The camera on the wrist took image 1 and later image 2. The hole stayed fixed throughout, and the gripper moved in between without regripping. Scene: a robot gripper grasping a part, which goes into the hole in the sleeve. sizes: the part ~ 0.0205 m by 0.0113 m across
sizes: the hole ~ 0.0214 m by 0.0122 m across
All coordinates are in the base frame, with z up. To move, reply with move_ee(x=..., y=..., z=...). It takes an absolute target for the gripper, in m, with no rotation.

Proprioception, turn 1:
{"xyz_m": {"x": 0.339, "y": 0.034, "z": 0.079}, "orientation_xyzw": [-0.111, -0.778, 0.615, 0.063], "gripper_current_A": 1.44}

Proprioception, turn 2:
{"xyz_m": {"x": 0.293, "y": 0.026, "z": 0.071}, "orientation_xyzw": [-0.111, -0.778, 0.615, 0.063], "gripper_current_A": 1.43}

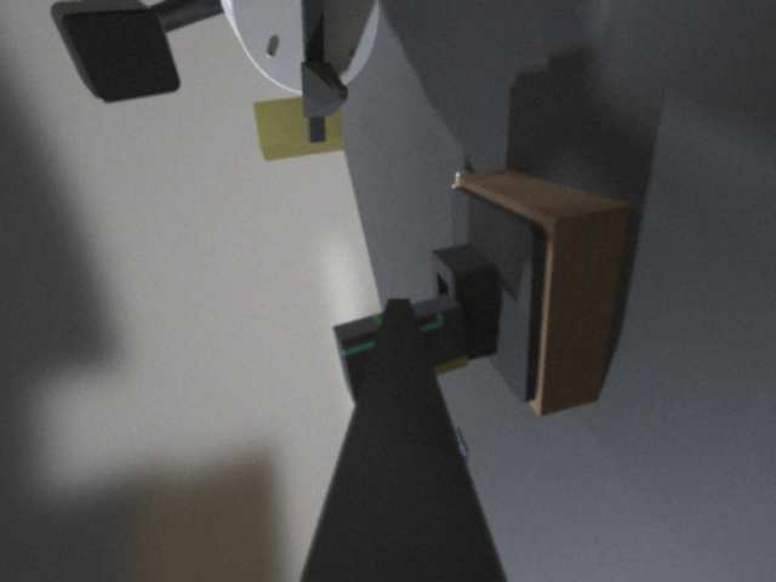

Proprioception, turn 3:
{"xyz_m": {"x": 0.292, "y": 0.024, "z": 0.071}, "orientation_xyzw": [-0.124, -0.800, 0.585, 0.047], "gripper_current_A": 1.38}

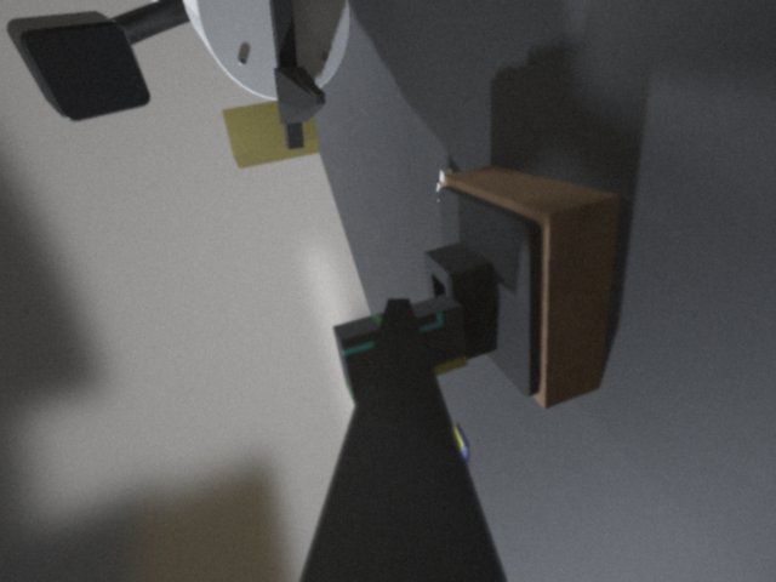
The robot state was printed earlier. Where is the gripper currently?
{"x": 0.292, "y": 0.024, "z": 0.071}

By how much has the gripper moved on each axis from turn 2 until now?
{"x": -0.001, "y": -0.002, "z": 0.000}

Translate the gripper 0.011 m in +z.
move_ee(x=0.292, y=0.024, z=0.082)

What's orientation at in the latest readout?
[-0.124, -0.800, 0.585, 0.047]
